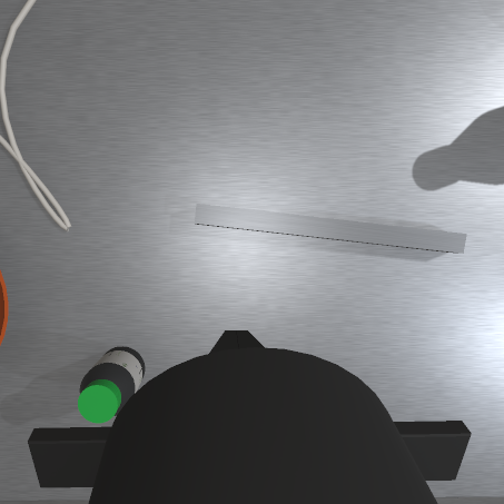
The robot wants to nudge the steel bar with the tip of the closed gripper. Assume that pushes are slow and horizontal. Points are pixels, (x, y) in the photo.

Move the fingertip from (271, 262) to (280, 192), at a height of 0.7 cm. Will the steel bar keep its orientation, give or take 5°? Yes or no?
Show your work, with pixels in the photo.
In the photo, it goes mostly up.
The center of mass is at (327, 228).
The push's line passes left of the center of mass.
Pushing up, left of the center of mass, turns it clockwise.
Answer: No
